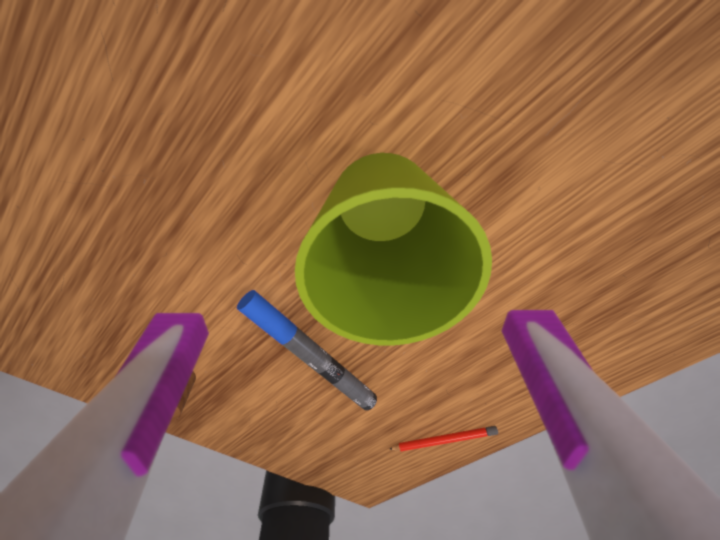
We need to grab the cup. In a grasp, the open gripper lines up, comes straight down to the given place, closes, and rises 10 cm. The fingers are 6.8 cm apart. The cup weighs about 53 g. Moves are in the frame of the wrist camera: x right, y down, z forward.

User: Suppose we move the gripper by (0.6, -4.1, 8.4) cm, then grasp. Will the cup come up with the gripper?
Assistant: No

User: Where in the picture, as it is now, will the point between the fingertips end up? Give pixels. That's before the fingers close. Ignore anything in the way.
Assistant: (371, 206)

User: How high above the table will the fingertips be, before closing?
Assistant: 3.3 cm
